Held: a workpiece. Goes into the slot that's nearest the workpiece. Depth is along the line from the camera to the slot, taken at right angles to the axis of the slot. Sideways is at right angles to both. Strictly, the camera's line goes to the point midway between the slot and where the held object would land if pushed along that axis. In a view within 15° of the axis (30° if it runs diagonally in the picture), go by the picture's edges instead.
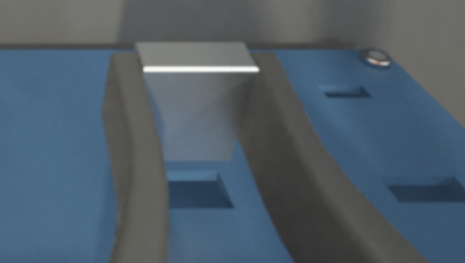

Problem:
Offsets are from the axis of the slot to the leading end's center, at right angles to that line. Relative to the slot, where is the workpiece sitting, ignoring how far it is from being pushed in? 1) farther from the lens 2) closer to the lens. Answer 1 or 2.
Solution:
2
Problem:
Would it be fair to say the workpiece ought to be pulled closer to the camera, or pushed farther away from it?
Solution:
pushed
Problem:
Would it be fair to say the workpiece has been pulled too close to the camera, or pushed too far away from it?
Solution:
pulled
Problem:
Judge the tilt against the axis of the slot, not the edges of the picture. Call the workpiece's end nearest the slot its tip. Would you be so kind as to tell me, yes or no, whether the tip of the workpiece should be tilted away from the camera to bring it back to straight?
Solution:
No
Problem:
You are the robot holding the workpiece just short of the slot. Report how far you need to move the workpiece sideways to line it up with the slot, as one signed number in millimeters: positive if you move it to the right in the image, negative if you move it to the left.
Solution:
+0.7 mm
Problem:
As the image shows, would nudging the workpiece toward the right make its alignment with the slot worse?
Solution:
No
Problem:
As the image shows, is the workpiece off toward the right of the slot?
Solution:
No
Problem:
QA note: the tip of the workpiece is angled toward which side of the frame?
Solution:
Left
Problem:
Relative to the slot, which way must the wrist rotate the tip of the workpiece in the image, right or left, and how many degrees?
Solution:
Right, 3 degrees
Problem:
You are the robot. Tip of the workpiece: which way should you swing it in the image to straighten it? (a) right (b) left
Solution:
a
